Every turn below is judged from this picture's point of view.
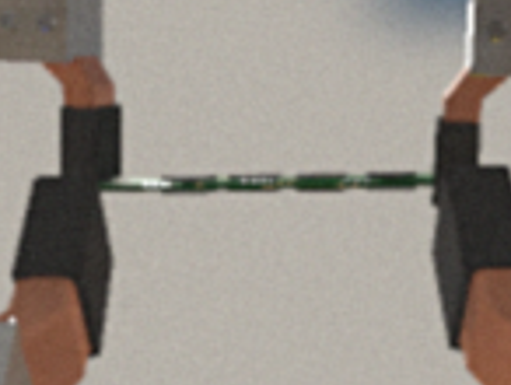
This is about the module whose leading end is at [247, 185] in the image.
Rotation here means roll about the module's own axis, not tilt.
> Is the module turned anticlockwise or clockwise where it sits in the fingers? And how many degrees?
anticlockwise, 4 deg
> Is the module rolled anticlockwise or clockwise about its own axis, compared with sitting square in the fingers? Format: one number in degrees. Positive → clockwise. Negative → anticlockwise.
-4
